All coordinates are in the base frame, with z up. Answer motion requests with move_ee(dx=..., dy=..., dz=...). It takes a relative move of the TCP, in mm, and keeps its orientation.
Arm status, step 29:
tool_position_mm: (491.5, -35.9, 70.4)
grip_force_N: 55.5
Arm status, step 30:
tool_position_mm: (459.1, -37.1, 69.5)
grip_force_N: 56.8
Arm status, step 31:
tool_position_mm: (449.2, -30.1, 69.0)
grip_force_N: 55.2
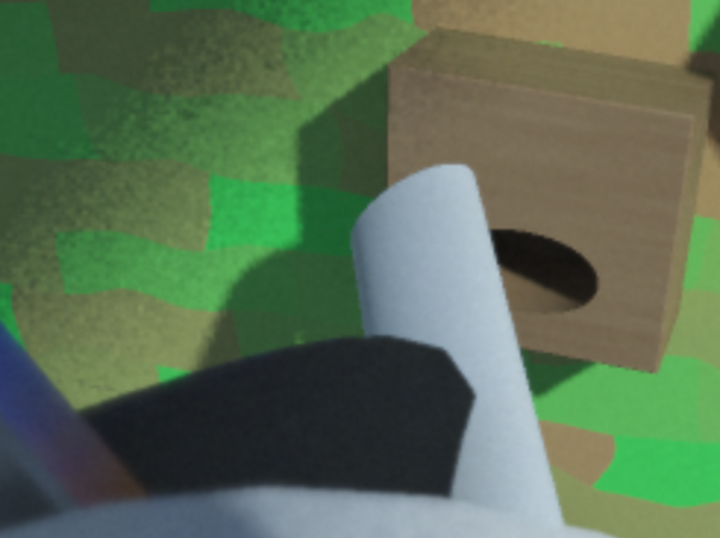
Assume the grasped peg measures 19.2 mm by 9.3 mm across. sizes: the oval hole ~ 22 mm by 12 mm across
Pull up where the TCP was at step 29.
(491.5, -35.9, 70.4)

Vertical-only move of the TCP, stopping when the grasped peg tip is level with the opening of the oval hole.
move_ee(dx=0.0, dy=0.0, dz=-8.8)

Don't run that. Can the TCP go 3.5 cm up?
move_ee(dx=0.0, dy=0.0, dz=35.0)
